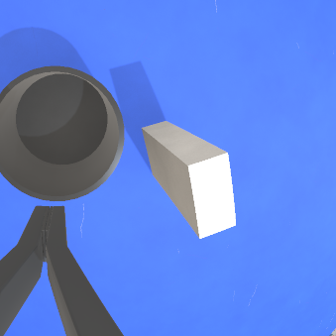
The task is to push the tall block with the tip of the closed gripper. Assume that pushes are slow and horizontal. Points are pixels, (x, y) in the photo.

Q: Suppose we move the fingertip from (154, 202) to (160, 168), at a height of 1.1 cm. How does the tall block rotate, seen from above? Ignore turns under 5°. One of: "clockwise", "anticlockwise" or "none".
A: none
